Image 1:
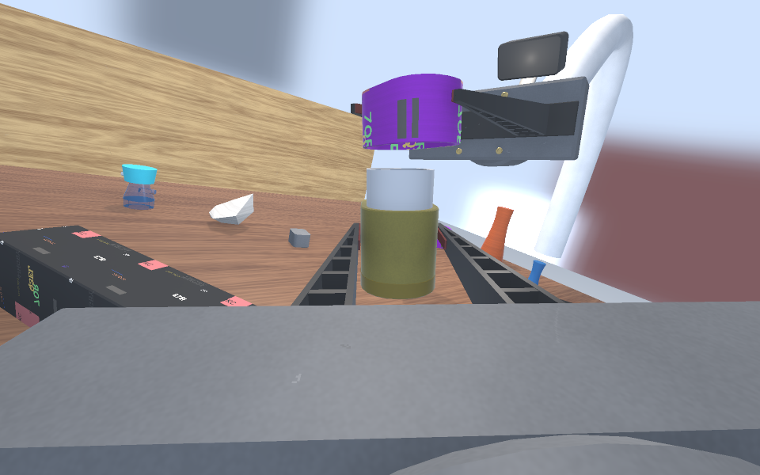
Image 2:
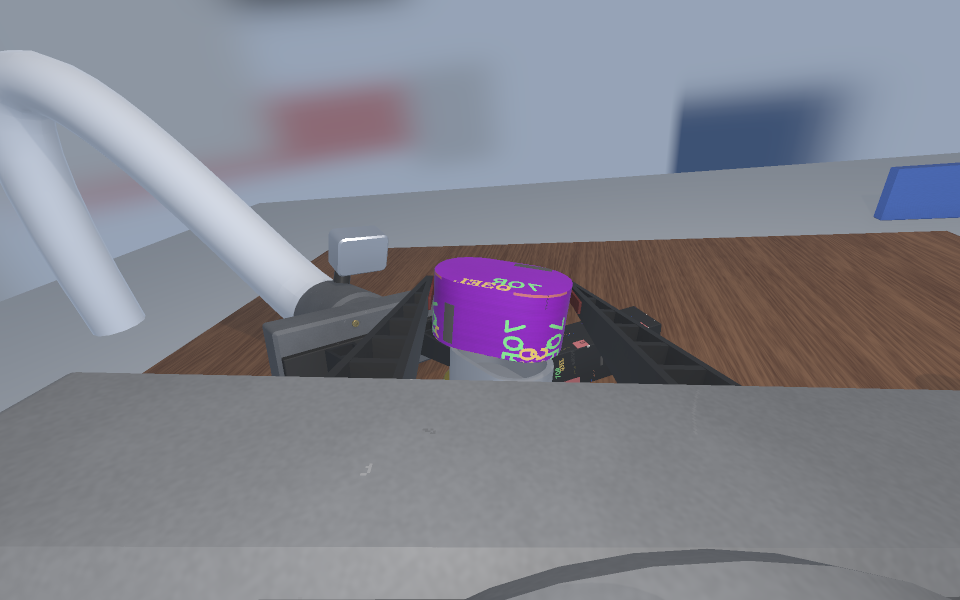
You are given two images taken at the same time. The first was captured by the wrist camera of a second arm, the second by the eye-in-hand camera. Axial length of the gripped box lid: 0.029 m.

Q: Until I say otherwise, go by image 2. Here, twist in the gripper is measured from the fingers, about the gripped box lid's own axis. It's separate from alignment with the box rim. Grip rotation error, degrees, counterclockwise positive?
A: -18.2°
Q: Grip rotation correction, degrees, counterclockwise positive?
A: +18.2°
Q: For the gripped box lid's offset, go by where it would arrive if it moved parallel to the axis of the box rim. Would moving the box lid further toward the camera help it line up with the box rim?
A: No
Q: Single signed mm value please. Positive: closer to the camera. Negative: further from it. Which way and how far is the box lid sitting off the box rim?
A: 6
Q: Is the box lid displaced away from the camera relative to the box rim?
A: No
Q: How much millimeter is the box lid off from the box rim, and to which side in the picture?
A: 2 mm to the left
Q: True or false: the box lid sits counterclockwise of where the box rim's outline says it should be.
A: True.
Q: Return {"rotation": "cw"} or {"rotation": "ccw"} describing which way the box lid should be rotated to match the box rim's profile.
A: {"rotation": "cw"}
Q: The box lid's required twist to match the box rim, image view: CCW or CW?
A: CW
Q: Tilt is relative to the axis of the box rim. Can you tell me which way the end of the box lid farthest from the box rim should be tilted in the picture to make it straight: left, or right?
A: Left
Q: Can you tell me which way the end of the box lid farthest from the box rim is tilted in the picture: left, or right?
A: Right
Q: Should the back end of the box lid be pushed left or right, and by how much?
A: Left, 2.0°
